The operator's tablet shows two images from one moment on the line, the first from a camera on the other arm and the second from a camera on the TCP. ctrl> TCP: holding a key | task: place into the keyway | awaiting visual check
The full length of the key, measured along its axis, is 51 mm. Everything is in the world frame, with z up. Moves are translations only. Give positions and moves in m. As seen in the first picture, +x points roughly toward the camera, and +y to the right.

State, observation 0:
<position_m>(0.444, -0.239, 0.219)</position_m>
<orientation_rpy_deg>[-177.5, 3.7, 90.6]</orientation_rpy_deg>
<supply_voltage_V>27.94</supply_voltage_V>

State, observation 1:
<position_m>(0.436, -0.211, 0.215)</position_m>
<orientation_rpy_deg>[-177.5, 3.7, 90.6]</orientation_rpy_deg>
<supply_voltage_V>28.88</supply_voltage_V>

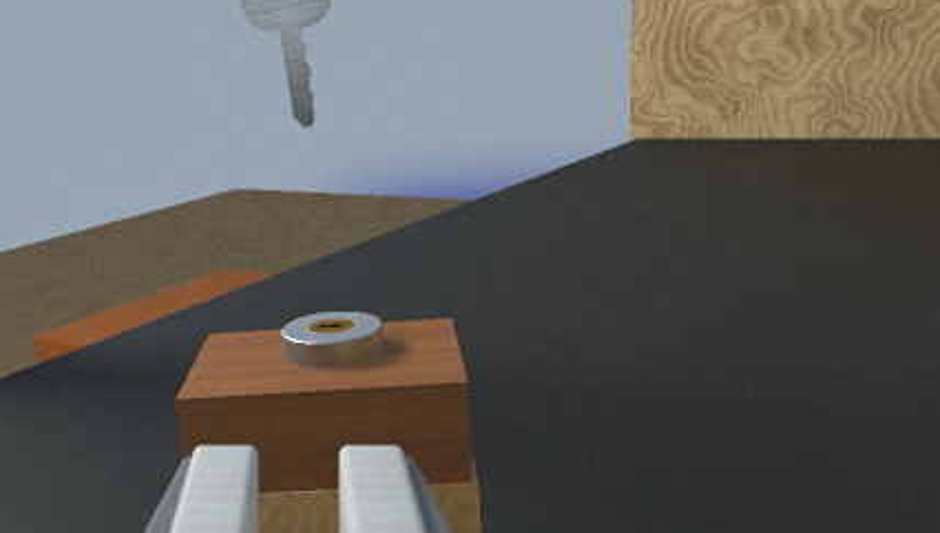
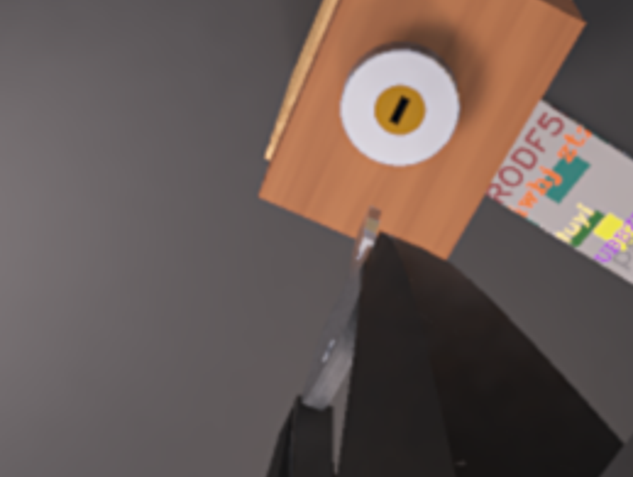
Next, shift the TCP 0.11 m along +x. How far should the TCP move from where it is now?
(0.110, 0.000, 0.000)
